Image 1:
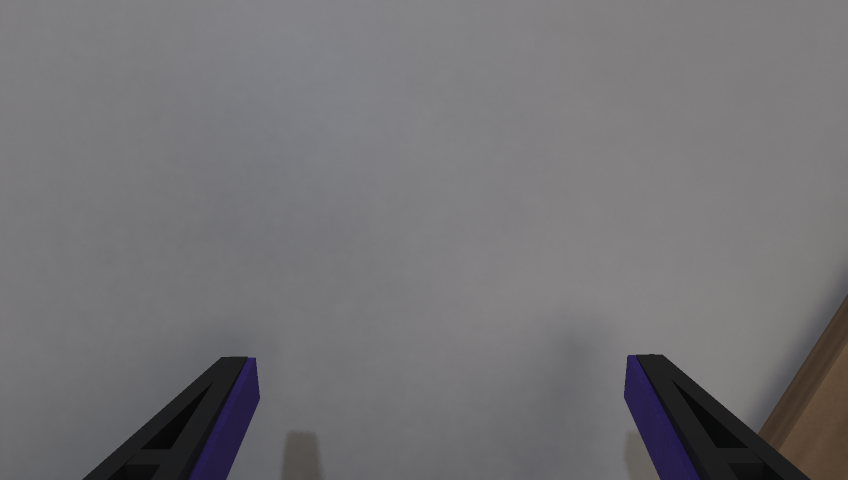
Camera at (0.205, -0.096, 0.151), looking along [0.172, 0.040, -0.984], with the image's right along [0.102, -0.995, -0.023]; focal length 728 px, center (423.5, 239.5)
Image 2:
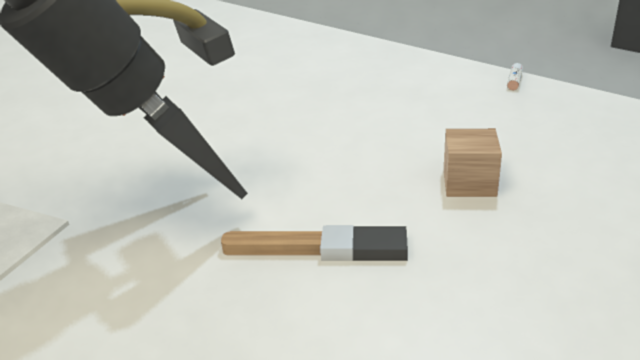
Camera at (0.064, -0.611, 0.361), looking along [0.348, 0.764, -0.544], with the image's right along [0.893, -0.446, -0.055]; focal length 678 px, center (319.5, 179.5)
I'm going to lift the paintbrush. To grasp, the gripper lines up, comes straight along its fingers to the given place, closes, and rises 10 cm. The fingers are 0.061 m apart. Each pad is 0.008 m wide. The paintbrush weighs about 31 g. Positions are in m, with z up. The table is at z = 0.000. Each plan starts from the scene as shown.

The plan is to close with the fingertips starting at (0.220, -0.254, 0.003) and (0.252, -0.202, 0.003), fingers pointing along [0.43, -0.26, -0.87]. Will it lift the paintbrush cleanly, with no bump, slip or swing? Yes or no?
No

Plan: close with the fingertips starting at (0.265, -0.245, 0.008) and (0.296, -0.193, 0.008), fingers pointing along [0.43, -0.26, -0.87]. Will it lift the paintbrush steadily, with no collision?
Yes

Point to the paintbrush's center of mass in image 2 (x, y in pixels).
(323, 243)

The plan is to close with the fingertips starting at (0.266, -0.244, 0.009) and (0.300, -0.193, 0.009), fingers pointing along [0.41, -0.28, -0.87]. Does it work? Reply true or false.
true

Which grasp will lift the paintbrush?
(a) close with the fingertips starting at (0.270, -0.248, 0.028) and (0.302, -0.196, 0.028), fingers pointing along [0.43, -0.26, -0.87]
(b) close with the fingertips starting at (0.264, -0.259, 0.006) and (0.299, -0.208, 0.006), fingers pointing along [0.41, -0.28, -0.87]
(b)

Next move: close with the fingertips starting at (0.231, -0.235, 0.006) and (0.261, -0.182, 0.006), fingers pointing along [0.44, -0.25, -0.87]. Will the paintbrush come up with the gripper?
Yes.

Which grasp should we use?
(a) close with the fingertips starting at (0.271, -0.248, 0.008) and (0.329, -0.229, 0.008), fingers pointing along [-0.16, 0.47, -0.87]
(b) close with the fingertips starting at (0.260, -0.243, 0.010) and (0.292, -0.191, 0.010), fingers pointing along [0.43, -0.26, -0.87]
(b)

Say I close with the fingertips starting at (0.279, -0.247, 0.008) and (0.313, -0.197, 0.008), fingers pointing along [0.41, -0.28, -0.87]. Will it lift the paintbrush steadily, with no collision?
Yes
